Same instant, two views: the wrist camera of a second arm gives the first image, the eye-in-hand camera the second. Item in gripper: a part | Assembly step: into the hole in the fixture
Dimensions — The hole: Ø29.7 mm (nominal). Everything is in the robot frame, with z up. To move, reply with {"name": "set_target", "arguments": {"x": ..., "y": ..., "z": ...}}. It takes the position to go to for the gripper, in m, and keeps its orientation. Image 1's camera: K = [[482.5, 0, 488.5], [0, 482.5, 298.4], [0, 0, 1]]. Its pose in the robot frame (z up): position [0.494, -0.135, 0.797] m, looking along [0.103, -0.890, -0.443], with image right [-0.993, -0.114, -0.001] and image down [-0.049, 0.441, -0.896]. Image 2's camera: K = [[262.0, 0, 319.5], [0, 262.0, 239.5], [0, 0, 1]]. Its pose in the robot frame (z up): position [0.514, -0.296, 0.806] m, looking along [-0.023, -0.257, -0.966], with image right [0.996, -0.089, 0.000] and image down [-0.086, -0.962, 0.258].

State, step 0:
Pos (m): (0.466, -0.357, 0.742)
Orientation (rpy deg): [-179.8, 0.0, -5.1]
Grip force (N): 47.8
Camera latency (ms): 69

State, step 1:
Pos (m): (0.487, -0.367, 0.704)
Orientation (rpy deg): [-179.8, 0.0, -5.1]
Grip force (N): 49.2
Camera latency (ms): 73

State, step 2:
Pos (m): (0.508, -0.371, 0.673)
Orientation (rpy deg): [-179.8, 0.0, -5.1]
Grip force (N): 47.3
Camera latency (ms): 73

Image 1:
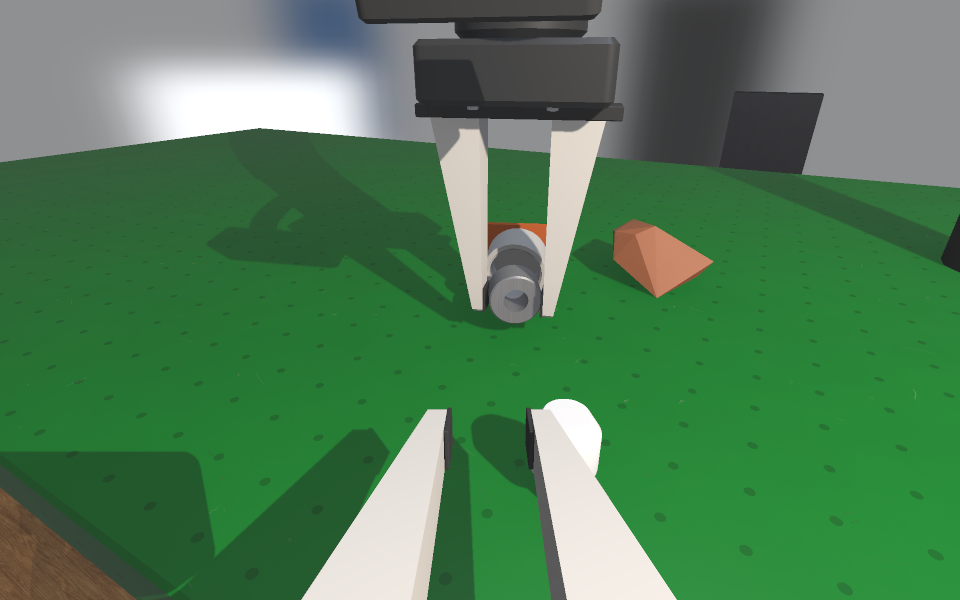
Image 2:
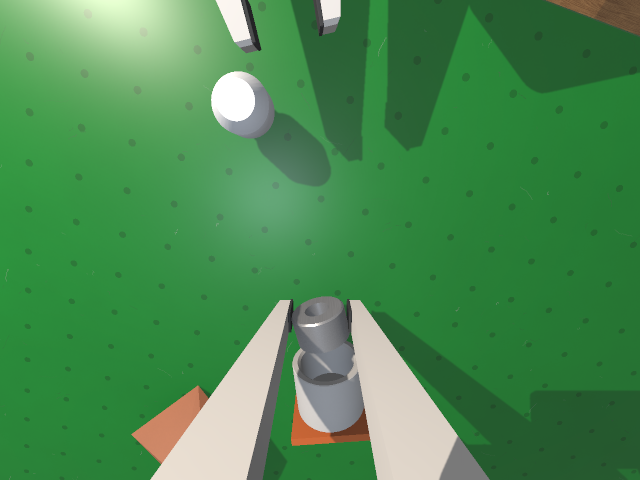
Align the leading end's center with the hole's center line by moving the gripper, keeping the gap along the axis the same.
{"name": "set_target", "arguments": {"x": 0.508, "y": -0.371, "z": 0.676}}
